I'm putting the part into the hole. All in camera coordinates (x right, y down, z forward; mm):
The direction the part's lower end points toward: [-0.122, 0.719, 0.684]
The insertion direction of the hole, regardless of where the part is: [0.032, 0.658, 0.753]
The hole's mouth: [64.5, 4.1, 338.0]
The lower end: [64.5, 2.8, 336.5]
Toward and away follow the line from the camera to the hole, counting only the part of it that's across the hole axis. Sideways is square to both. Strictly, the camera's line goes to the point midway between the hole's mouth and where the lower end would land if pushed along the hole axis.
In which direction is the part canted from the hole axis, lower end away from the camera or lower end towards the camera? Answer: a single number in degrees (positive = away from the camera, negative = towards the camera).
-7
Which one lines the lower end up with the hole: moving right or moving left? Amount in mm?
0.0 mm
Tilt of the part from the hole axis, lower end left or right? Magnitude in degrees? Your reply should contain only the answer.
Left, 7°
